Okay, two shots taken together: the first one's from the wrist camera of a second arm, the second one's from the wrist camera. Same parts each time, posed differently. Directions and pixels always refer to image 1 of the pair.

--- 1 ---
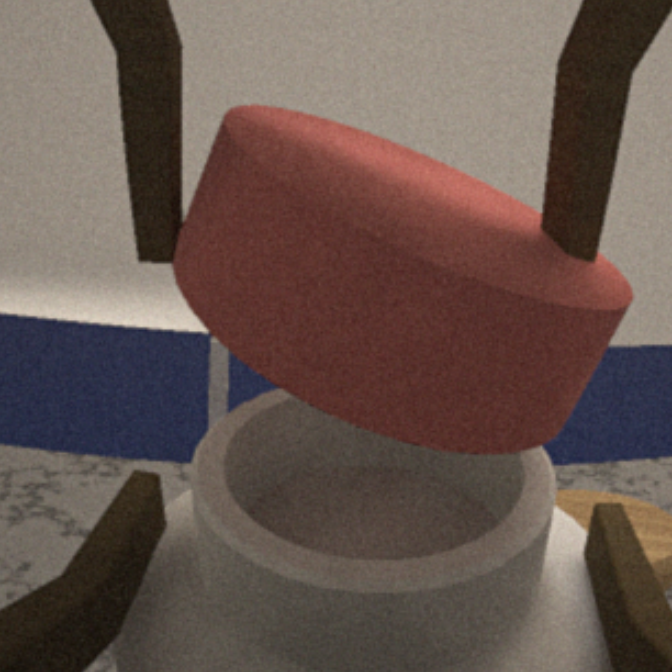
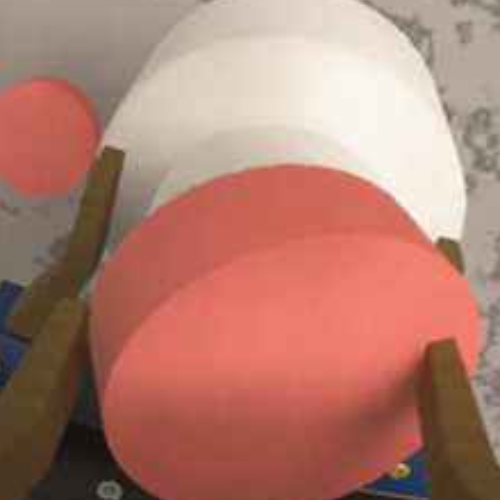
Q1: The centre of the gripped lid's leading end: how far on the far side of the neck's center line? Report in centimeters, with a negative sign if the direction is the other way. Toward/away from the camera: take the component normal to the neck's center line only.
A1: 0.58
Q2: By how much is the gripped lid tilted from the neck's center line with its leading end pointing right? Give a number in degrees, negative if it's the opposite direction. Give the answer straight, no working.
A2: -20
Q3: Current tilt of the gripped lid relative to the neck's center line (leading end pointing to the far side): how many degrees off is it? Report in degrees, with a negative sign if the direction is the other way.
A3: -2

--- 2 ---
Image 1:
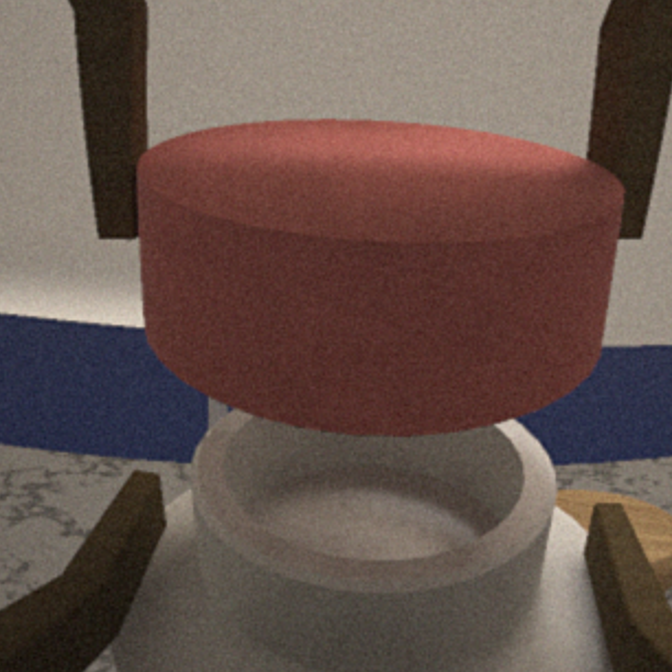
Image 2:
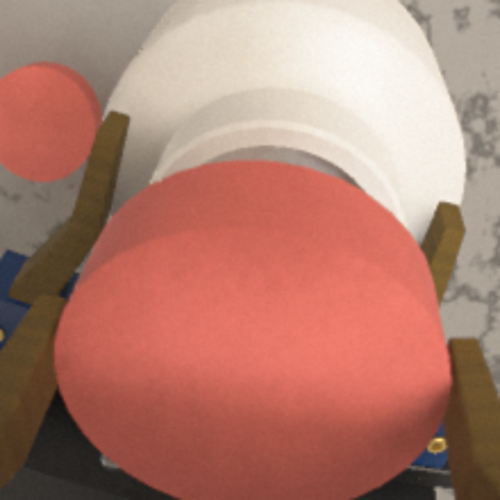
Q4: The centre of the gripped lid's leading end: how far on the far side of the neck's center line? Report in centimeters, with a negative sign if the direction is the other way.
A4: 0.04
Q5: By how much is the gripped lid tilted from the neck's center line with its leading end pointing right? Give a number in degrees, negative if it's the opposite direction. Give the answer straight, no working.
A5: 0
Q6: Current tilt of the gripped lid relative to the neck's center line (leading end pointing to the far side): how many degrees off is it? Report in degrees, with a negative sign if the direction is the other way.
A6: 0

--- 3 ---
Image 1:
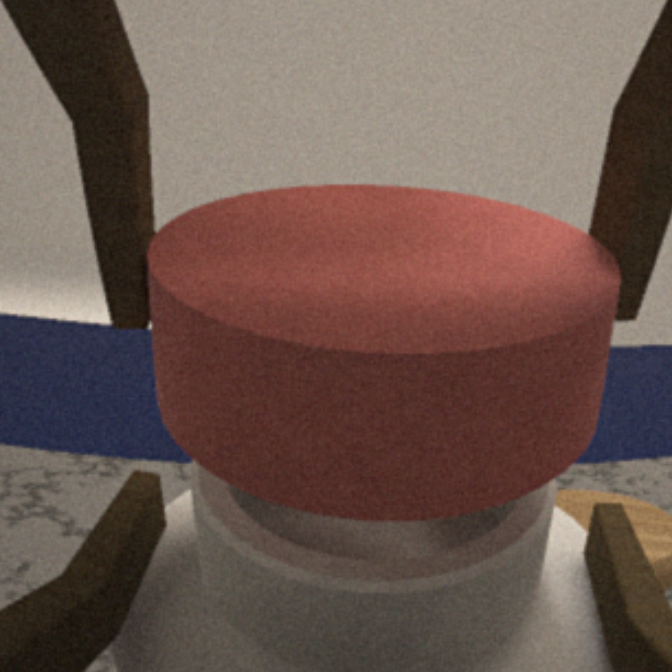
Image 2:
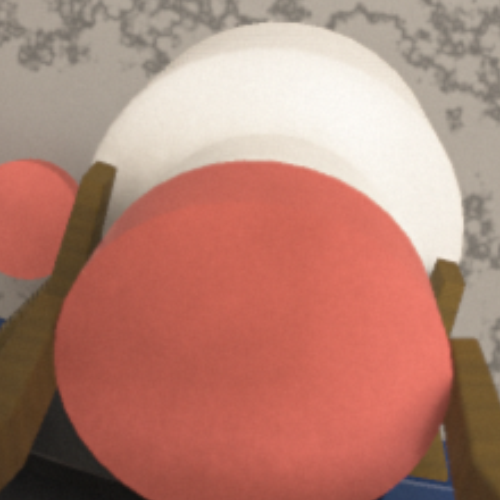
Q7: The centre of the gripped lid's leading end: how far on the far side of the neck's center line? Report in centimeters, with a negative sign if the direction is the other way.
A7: 0.03
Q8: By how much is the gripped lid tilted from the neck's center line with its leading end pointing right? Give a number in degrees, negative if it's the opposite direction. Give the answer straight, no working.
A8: 0
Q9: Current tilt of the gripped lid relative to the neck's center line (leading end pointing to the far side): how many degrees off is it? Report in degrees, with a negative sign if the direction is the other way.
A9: 0

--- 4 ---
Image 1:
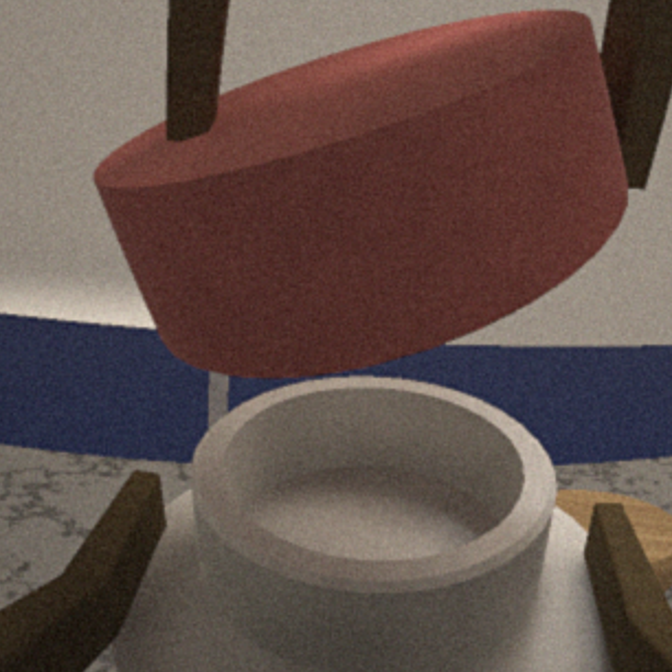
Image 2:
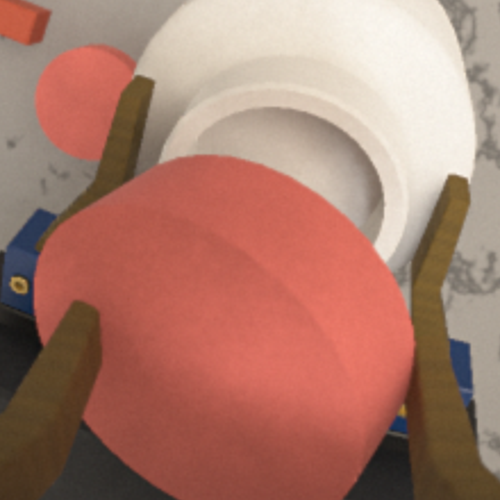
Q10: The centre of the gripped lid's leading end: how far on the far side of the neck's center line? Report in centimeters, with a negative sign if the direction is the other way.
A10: -0.23
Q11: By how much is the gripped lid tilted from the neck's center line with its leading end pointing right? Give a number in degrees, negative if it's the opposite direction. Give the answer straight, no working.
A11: 20
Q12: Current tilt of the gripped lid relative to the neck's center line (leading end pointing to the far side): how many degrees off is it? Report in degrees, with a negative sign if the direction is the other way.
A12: 3

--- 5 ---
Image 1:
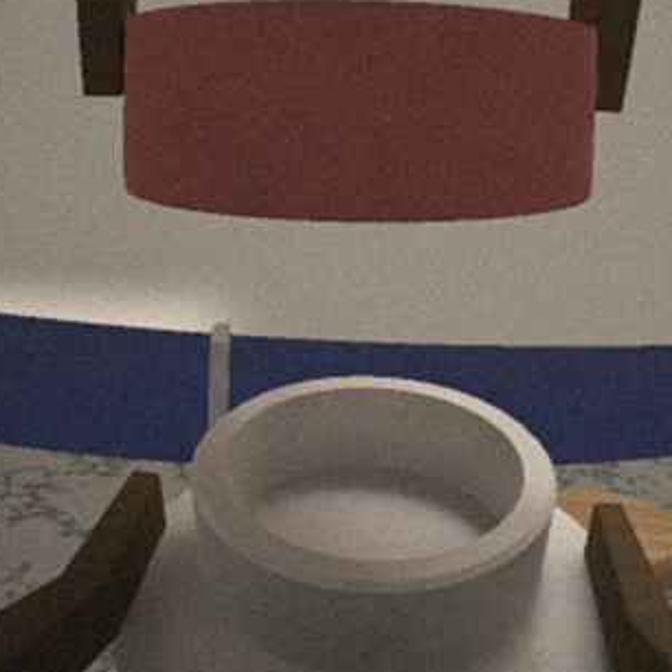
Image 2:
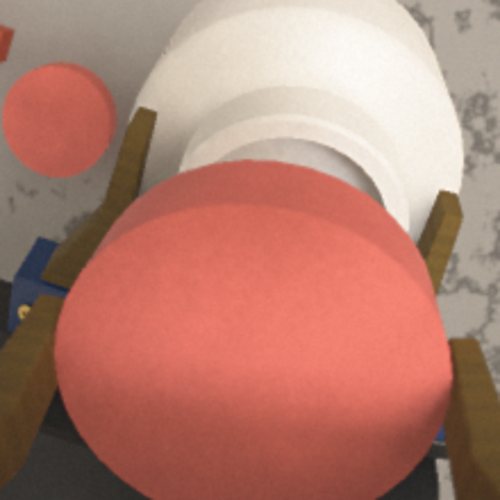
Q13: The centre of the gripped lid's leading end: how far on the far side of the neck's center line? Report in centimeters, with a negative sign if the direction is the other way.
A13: 0.33
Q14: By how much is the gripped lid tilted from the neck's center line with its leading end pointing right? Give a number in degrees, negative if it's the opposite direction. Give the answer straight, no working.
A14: 2
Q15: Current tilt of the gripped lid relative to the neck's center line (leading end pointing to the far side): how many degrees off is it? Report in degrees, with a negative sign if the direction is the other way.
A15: -8

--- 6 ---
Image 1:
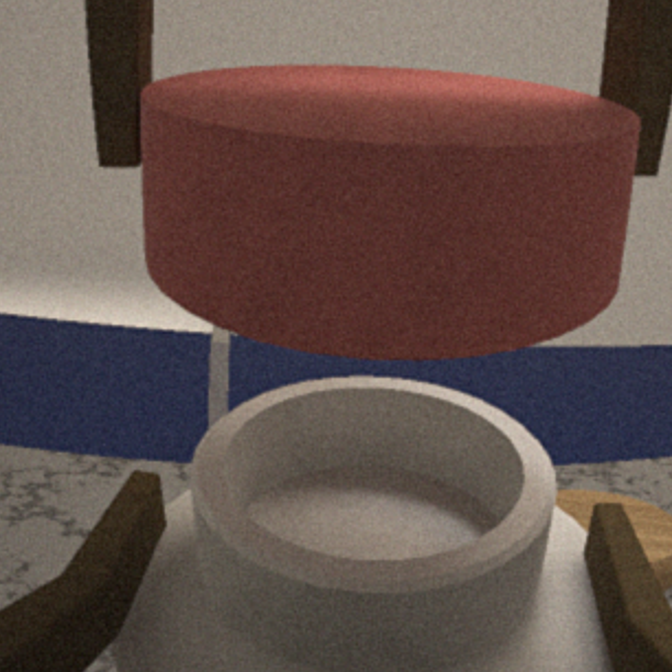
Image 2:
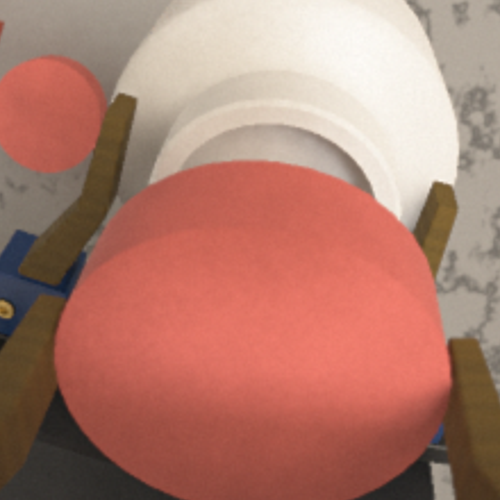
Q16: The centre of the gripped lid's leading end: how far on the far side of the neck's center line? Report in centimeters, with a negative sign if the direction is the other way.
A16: 0.00
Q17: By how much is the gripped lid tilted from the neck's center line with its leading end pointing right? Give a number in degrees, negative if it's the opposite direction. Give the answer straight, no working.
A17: 0
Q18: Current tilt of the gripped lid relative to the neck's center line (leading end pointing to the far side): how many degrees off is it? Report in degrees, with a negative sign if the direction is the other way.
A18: 0
